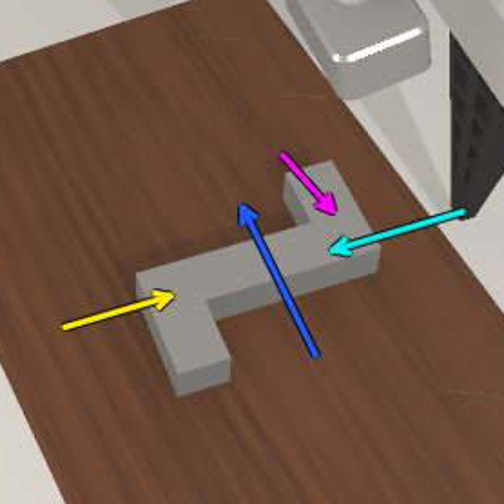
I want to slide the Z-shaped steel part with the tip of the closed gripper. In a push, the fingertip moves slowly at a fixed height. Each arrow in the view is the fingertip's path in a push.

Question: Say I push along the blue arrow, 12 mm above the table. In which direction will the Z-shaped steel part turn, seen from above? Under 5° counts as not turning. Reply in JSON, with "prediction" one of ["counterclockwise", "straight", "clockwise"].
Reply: {"prediction": "counterclockwise"}
